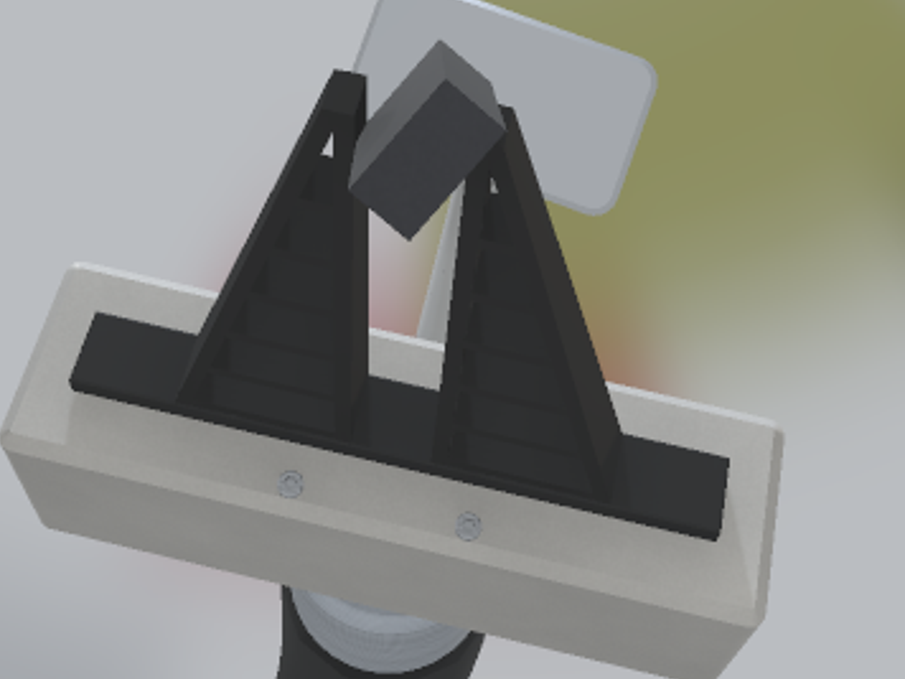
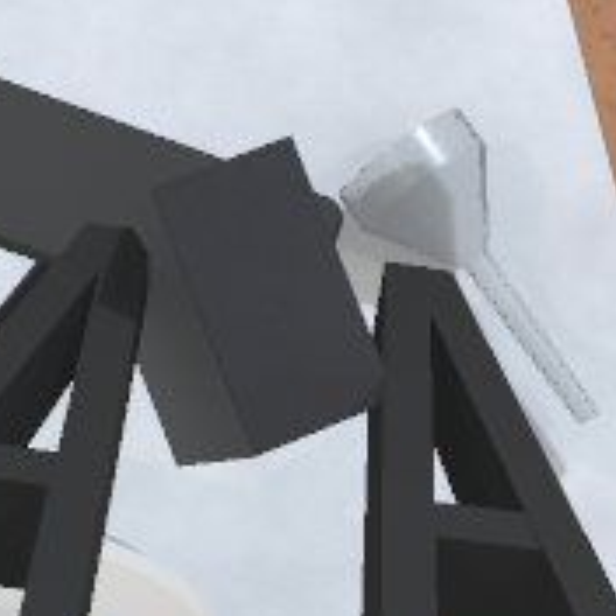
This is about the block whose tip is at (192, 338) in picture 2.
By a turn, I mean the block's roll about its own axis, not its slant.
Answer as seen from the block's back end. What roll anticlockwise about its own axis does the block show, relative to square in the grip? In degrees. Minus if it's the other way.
29

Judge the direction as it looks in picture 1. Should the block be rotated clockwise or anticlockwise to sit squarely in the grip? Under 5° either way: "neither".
anticlockwise

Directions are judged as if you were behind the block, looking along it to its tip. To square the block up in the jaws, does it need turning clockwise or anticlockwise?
clockwise

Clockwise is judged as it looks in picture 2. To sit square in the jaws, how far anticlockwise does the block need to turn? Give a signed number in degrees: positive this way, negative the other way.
-29
